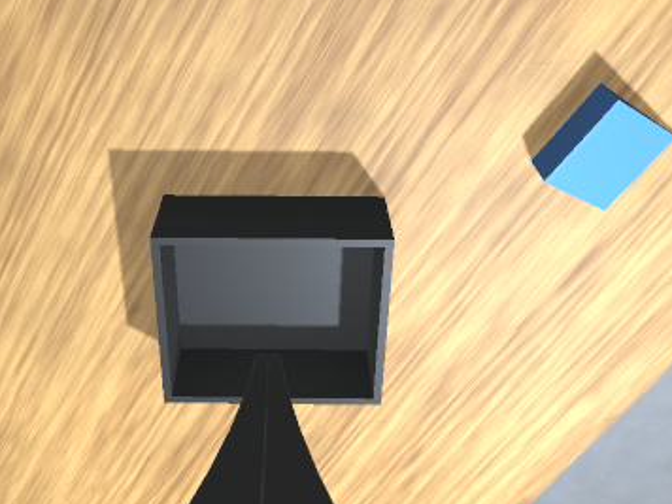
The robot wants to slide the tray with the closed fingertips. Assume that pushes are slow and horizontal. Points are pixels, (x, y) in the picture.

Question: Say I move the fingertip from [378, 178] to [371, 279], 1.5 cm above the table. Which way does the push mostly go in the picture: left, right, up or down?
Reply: down

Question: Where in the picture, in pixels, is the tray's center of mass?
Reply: [273, 294]

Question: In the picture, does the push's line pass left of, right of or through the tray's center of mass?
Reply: Right of it

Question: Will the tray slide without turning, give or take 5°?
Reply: No.
